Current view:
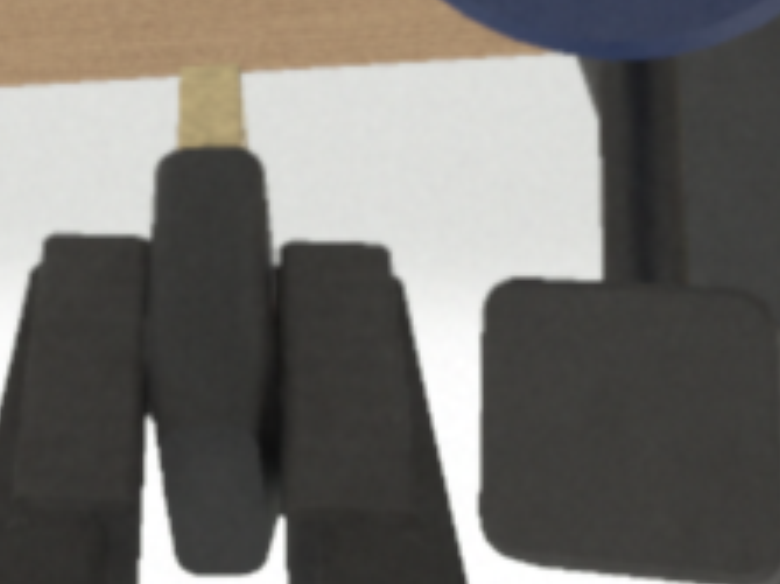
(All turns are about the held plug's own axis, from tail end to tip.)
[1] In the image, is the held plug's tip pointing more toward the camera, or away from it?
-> Away
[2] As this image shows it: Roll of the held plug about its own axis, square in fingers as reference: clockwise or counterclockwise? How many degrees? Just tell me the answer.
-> Counterclockwise, 6°
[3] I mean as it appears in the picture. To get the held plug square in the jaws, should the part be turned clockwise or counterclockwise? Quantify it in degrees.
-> Clockwise, 6°
